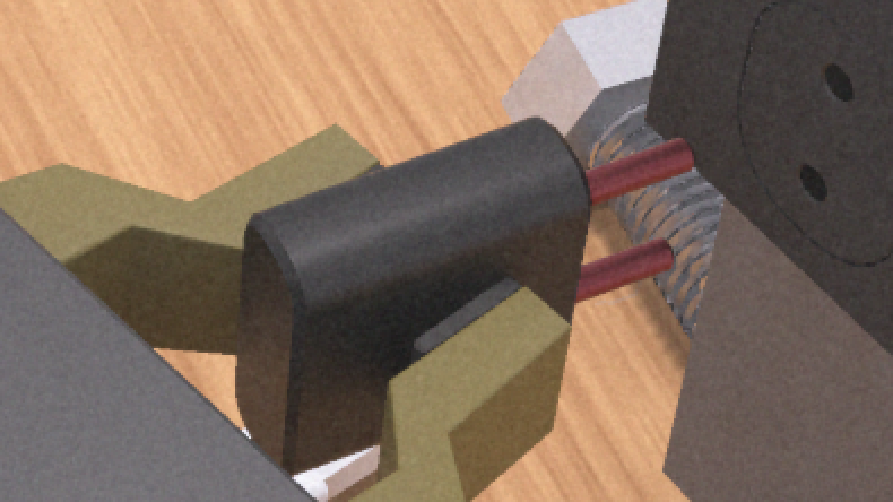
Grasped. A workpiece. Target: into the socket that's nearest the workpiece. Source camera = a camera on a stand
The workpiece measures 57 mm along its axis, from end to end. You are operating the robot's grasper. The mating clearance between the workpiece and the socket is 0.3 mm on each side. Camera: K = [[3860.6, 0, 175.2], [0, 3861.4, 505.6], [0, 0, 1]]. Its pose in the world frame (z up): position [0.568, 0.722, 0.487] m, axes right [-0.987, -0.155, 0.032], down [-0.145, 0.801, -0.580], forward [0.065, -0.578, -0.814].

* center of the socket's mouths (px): (824,135)
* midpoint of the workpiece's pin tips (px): (677,203)
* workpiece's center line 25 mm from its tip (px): (498,267)
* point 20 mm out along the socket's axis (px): (704,206)
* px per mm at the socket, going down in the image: 8.0
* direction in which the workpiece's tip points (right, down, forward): [0.91, -0.33, 0.26]
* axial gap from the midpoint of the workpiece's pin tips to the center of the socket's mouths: 22.5 mm
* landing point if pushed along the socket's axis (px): (812,124)
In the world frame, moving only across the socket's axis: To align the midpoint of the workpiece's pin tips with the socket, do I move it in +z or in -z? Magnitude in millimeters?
0.1 mm -z
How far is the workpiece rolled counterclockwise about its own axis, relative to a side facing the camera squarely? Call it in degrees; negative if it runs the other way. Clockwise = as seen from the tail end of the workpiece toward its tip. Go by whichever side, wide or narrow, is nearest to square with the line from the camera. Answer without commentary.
34
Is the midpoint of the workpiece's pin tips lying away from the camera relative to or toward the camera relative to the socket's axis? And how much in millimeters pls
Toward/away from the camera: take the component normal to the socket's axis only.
0.9 mm away
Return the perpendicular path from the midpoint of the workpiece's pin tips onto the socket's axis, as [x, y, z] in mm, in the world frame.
[-1.5, 1.5, -0.1]
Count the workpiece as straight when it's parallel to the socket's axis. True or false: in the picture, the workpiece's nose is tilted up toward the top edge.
False
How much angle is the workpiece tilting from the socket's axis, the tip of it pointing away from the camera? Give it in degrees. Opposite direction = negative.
-6
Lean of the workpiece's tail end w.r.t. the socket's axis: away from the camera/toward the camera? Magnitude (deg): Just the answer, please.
6 degrees away
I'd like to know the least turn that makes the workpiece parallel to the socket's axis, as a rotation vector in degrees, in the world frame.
[0, 0, 12]
